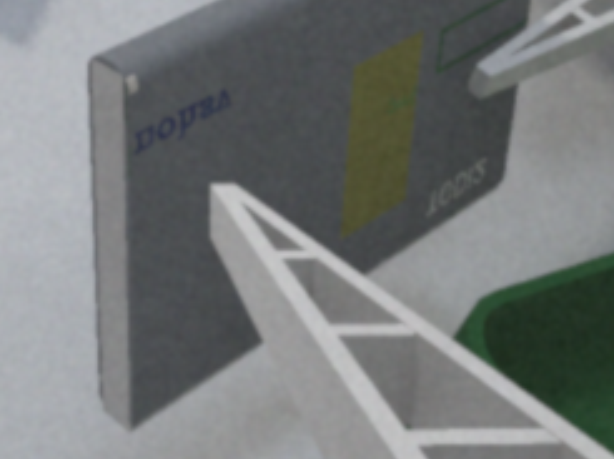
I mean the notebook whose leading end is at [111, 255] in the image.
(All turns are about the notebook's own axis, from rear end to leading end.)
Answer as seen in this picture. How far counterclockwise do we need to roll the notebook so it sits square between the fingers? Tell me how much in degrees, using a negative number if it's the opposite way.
-19
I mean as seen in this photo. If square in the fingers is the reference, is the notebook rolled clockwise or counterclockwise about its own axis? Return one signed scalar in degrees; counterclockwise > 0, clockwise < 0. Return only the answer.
19
